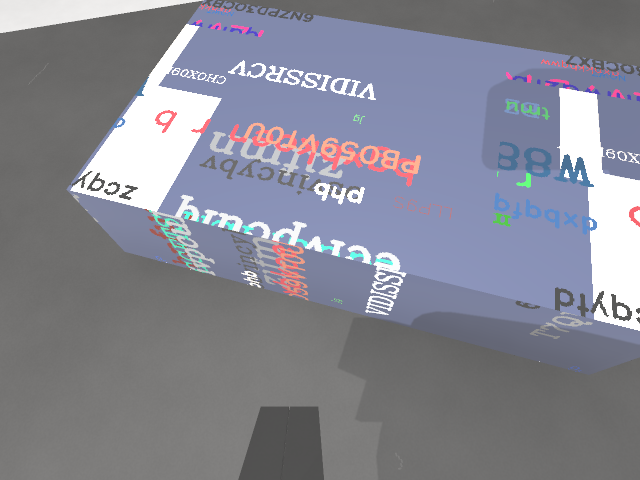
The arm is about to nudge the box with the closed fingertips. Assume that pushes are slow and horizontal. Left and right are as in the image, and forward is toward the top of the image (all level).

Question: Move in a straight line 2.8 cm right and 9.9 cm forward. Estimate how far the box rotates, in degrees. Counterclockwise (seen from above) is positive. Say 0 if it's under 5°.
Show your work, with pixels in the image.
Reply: The push goes from [290, 429] to [367, 159].
In the image, it goes mostly up.
The center of mass is at [373, 162]. Projected to the push's height, it's at [377, 135].
The push's line passes through the center of mass.
Pushing up, through the center of mass, slides it with almost no turn.
Answer: 0

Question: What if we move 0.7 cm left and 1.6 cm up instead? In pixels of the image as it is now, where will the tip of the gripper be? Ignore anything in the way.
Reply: [256, 423]

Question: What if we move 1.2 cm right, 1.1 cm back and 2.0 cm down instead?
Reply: [331, 472]

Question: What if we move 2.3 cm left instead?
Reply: [209, 429]

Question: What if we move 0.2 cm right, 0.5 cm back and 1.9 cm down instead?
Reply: [302, 452]
